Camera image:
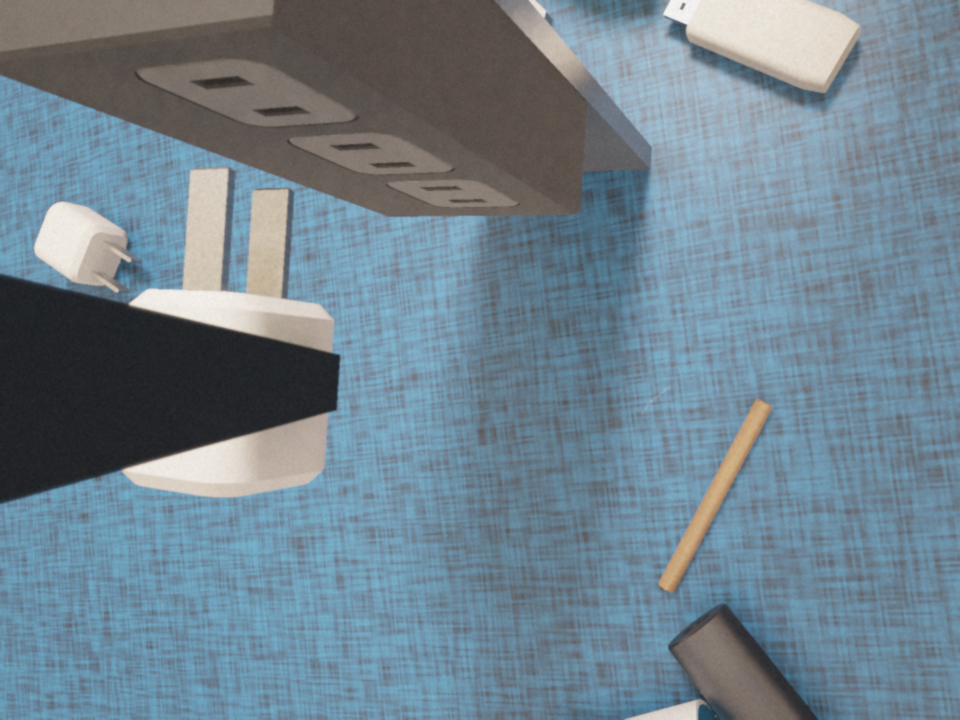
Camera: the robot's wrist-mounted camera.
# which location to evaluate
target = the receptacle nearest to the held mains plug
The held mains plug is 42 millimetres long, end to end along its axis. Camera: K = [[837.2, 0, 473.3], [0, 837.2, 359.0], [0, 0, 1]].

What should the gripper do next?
It's lined up and straight, so guide it straight in.
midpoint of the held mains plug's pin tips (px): (245, 178)
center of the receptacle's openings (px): (253, 97)
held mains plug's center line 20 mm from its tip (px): (235, 322)
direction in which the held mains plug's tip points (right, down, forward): [0.06, -1.00, 0.00]
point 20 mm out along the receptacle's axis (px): (243, 241)
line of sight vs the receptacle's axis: 74°
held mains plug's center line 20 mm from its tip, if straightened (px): (235, 322)
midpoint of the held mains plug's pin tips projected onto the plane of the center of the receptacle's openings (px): (250, 96)
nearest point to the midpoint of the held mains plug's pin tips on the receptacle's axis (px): (247, 179)
